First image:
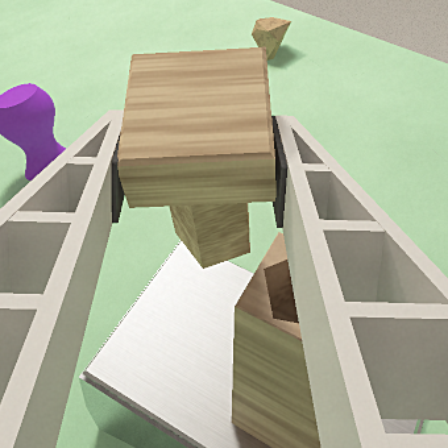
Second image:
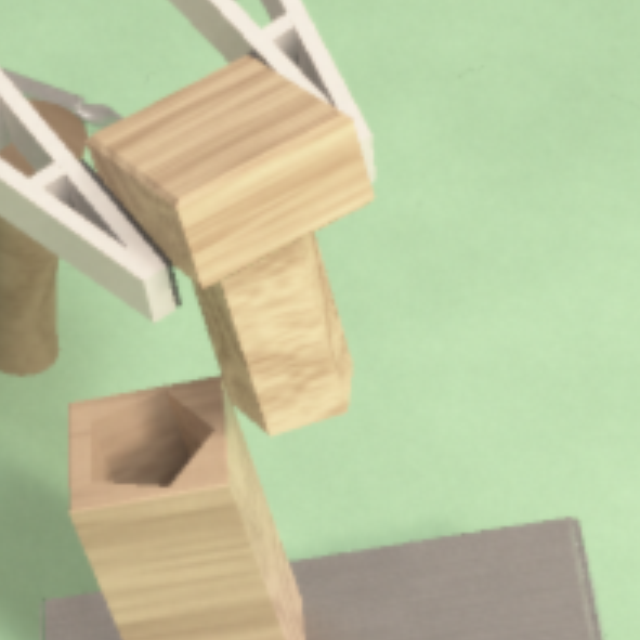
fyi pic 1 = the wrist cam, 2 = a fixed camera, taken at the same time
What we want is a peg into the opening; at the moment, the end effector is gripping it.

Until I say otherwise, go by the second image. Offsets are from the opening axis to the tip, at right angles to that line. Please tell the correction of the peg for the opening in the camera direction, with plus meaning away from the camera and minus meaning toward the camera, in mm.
+5.9 mm
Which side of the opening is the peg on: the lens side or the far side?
the lens side
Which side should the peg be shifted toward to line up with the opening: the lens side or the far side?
the far side
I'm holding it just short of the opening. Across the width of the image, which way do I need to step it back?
To the left.
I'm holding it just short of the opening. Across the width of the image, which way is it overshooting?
To the right.
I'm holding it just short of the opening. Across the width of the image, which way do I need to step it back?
To the left.
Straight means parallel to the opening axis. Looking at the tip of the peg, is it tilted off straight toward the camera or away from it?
Toward
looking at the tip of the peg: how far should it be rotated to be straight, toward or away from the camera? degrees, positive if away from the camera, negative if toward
+9°
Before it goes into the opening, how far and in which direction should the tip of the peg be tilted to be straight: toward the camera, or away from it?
9° away from the camera
